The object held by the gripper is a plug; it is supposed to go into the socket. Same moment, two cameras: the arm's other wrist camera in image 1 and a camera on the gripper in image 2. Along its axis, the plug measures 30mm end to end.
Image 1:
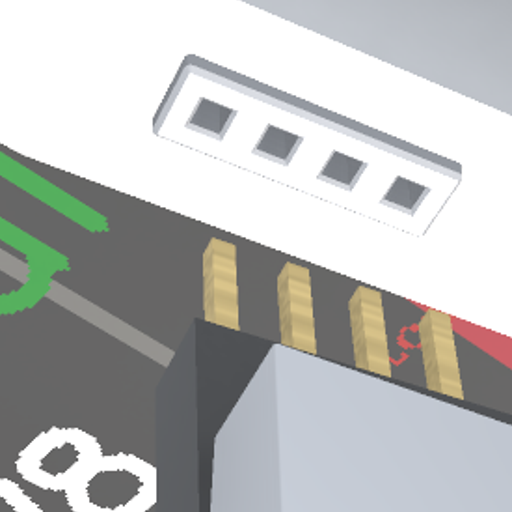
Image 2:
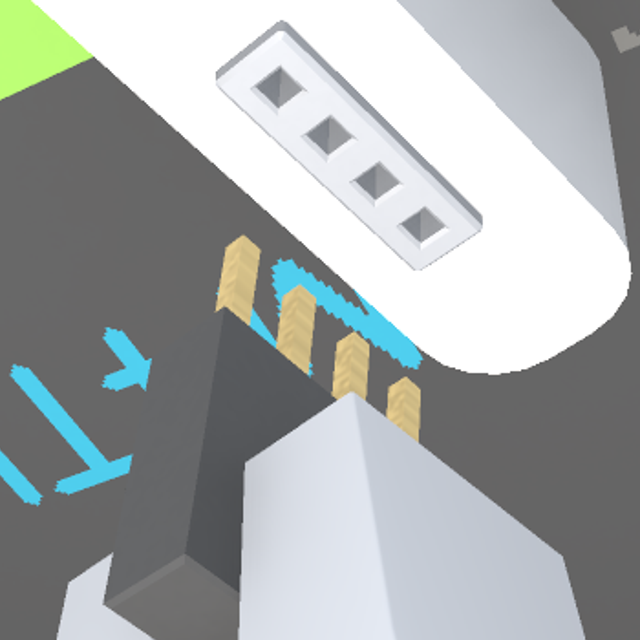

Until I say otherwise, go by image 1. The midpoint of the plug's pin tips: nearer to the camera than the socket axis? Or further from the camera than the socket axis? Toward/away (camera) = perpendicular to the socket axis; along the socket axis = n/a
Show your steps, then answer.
Image 1: tip at [328, 285], socket at [310, 158]
Image 2: tip at [326, 320], socket at [353, 162]
Let g be the gap along the axis, d the offset away from image 1's camera, and s the offset to the right in image 1
s ≈ 1.0 mm
In image 1 it looks 8.0 mm out along the axis: 0.61 g + 0.8 d - 0.01 s = 8.0
In image 2 it looks 10.0 mm out along the axis: 0.58 g - 0.77 d - 0.27 s = 10.0
Solving: g = 15.4 mm, d = -1.7 mm
So: Nearer
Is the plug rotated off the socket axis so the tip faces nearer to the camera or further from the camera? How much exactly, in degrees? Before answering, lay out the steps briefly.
Tip at [328, 285]
10 mm back along its center line: [339, 395]
If it were straight, that would be at [333, 396]
The difference has a component of 0.8 px nearer to the camera
At about 11.88 px/mm, that's 0.8 / 11.88 = 0.1 mm
Its back end leans asin(0.1 / 10) = 1° that way, so its tip points further from the camera
So: Further, 1°
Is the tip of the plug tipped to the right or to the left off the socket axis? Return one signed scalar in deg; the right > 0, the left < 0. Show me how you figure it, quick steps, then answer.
Tip at [328, 285]
10 mm back along its center line: [339, 395]
If it were straight, that would be at [333, 396]
The difference has a component of 6.9 px to the right
At about 16.67 px/mm, that's 6.9 / 16.67 = 0.4 mm
Its back end leans asin(0.4 / 10) = 2° that way, so its tip points to the left
So: -2
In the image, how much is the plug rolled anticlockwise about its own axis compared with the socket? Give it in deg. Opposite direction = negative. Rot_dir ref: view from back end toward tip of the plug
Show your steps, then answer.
Across its tip, its midline runs from [207, 246] to [444, 323]
Matched to the socket, that would run from [208, 244] to [442, 325]
So it's rolled about 1° anticlockwise
So: 1
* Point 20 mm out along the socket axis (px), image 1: [315, 355]
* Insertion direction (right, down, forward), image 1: [-0.03, -0.74, 0.67]
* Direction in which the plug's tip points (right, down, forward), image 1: [-0.07, -0.73, 0.68]
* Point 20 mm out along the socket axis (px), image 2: [349, 353]
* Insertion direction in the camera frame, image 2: [0.03, -0.74, 0.67]
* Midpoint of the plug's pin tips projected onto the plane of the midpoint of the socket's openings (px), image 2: [331, 176]
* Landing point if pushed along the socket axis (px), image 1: [323, 138]
